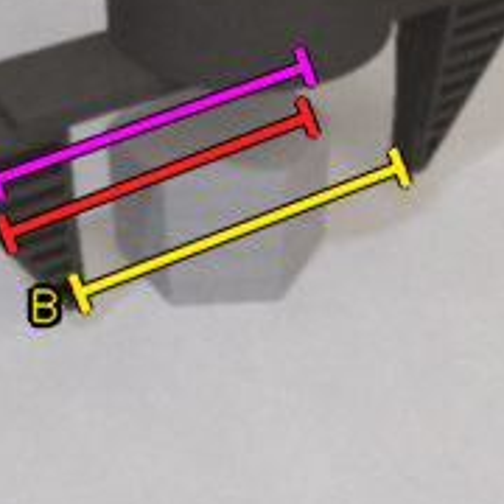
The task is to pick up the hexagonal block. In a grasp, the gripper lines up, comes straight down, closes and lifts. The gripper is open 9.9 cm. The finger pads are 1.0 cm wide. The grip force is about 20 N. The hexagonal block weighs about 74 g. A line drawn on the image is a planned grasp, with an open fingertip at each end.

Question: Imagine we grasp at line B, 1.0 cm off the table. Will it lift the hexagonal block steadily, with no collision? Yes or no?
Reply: Yes
